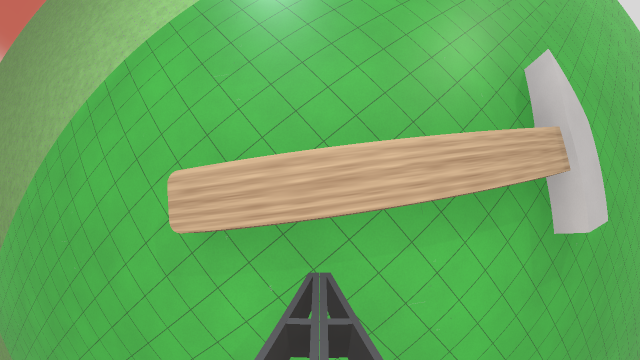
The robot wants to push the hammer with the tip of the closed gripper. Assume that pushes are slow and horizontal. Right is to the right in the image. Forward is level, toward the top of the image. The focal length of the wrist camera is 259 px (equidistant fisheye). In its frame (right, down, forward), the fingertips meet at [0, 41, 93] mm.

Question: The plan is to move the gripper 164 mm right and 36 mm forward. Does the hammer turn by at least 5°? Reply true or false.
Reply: true
